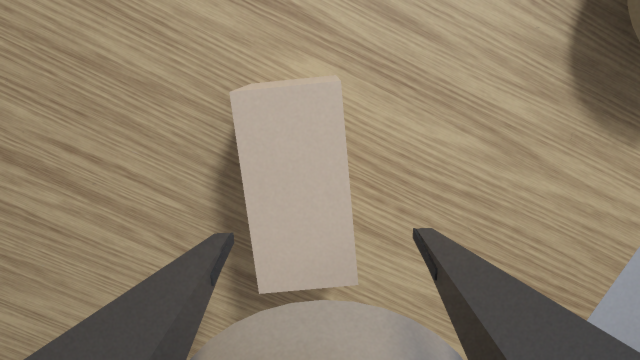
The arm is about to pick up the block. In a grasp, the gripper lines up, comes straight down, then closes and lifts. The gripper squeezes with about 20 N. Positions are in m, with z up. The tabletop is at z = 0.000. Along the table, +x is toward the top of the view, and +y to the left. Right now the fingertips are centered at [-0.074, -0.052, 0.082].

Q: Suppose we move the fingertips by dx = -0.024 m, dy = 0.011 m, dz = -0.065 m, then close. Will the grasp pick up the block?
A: Yes.
